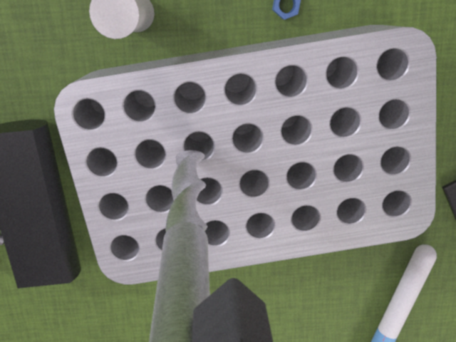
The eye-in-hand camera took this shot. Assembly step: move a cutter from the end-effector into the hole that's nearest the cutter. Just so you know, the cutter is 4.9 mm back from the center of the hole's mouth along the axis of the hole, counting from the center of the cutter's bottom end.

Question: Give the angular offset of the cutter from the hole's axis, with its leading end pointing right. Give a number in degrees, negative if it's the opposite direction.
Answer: -1
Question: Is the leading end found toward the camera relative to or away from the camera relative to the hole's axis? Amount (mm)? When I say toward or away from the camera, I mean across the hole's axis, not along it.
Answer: Away, 2.5 mm
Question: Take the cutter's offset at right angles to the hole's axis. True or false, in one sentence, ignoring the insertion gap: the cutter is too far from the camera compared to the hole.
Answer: True, it is too far from the camera.
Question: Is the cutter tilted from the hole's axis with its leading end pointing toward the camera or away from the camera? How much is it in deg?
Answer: Toward, 2 degrees
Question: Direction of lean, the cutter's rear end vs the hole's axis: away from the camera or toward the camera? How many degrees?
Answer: Away, 2 degrees
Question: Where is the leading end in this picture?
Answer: [190, 156]
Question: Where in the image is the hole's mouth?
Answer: [198, 146]
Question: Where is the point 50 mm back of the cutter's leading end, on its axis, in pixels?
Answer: [186, 222]
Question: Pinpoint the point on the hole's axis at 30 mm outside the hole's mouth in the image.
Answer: [197, 174]
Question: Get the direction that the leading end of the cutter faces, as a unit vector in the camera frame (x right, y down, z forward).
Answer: [-0.06, -0.37, 0.93]
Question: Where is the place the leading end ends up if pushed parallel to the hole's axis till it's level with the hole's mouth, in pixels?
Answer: [190, 152]
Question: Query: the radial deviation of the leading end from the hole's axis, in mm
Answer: 3.8 mm
